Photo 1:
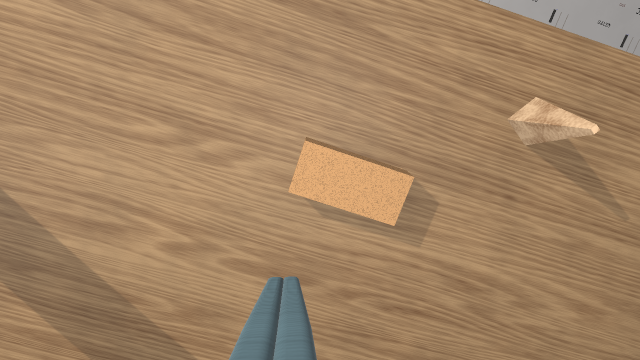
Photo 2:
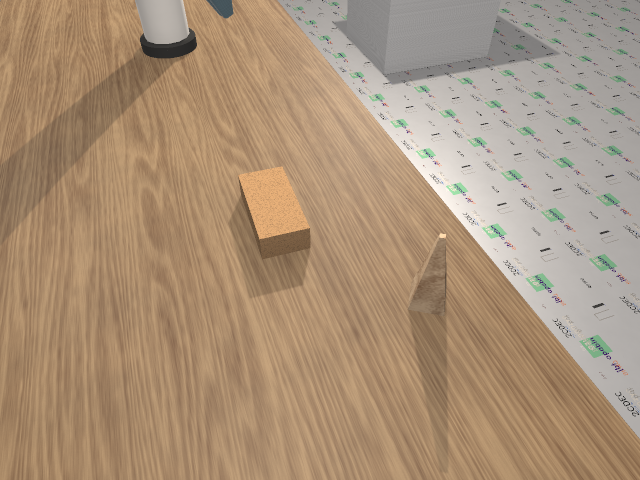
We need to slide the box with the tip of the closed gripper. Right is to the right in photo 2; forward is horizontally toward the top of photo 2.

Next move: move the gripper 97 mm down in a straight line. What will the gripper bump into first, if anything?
Nothing
